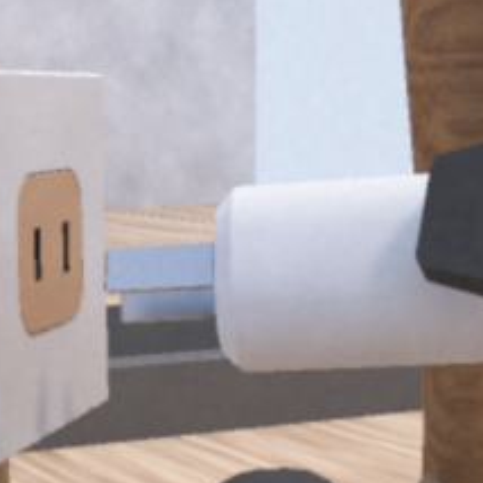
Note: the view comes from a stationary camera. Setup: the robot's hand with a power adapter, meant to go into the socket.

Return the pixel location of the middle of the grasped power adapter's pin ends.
(113, 286)
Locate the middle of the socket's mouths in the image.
(52, 250)
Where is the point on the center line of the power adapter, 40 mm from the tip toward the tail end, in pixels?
(396, 271)
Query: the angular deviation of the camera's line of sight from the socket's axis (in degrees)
71°
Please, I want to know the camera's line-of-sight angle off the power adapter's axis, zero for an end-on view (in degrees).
80°
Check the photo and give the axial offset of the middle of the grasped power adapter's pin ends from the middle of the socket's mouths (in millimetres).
9.4 mm
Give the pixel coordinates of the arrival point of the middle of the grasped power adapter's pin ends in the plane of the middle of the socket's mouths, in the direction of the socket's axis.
(52, 286)
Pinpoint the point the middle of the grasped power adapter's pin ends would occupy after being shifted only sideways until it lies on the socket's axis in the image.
(113, 250)
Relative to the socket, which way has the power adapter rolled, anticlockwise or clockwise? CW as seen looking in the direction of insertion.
Clockwise
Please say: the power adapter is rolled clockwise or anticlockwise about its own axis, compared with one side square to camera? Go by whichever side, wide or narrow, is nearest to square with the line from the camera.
Clockwise
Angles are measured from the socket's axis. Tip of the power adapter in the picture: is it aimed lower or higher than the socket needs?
lower
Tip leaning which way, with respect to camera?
Toward the camera.
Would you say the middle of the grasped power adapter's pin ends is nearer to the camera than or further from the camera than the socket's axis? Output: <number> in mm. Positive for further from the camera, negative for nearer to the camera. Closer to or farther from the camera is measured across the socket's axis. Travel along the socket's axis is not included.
+0.2
